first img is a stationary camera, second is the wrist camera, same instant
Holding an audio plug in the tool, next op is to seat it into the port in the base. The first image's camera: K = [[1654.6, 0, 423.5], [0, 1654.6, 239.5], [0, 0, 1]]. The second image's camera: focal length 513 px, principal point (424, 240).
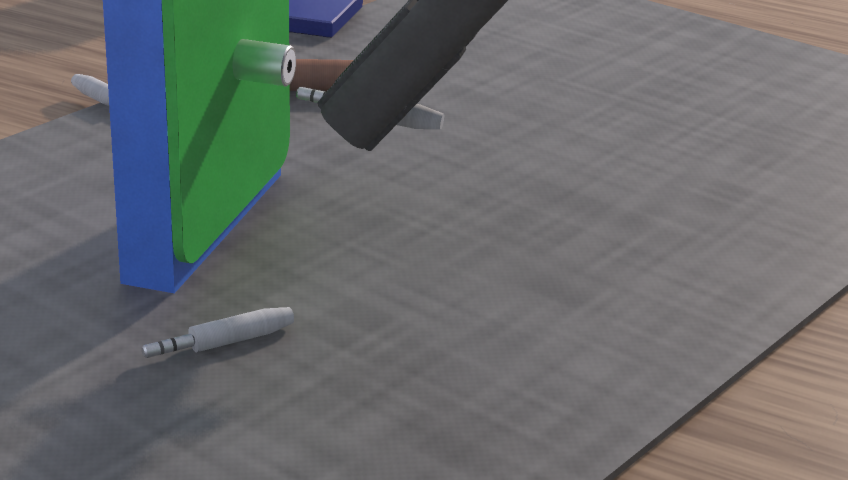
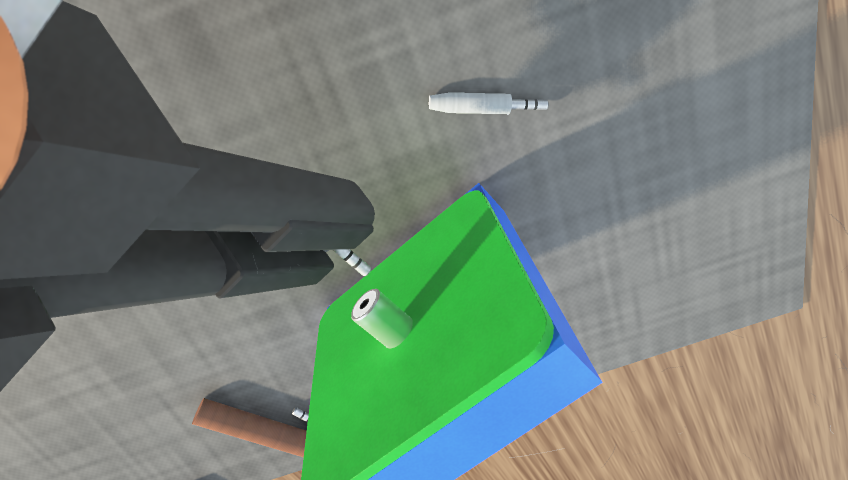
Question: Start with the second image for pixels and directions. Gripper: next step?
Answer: Swing the audio plug's back end 5.2 deg nearer to the camera, pivoting on its leading end. Move the audio plug 7.7 mm toward the bottom of the picture and 1.9 mm nearer to the camera. Then push it straight in.
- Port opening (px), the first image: (289, 66)
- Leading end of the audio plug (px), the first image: (297, 92)
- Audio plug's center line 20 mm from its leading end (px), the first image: (365, 106)
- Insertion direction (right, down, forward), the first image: [-0.96, -0.16, 0.24]
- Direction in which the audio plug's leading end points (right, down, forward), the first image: [-0.96, -0.21, 0.17]
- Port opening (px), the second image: (364, 303)
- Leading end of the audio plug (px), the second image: (368, 272)
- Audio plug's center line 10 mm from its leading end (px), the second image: (343, 251)
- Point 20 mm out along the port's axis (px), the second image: (314, 262)
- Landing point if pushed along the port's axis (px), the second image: (379, 282)
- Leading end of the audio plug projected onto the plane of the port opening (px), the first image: (281, 90)
